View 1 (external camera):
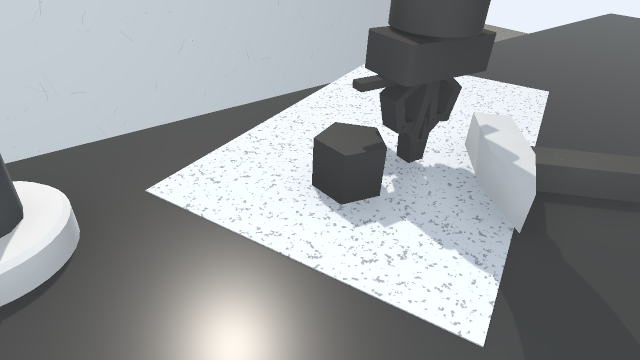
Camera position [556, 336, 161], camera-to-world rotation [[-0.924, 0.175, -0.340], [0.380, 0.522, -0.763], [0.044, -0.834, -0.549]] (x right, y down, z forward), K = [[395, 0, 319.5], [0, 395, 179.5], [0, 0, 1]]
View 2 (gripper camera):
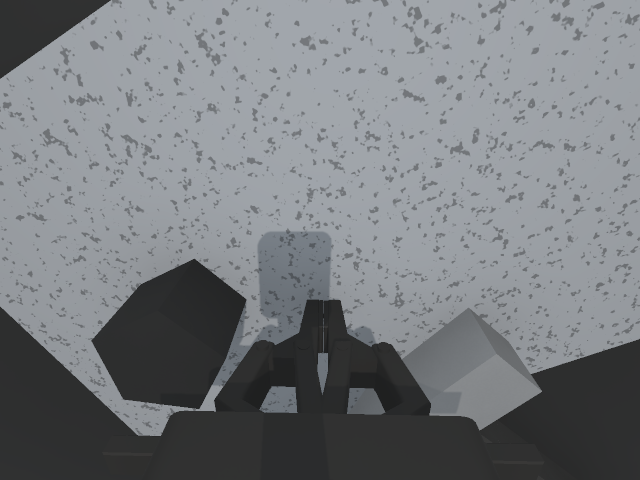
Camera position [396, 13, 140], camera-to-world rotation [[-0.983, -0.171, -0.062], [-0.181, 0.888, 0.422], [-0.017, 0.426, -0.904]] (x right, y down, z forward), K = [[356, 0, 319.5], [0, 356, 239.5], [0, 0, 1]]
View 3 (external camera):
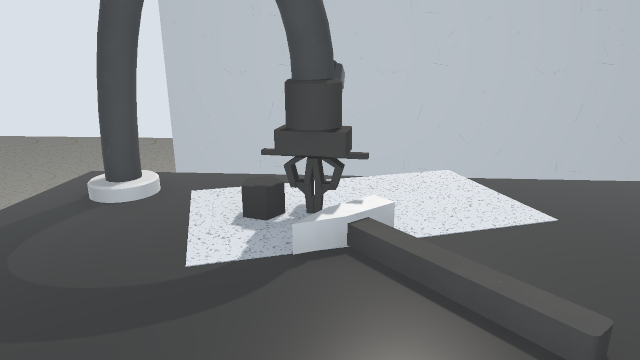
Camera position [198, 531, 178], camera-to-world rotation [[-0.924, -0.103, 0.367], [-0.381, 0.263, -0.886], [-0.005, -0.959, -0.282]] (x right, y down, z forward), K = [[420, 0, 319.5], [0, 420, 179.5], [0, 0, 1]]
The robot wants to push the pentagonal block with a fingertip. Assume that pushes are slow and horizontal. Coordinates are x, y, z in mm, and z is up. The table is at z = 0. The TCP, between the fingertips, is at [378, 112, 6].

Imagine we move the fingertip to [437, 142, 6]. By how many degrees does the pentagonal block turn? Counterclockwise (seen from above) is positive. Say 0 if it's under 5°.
-40

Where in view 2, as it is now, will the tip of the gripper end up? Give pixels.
[193, 344]
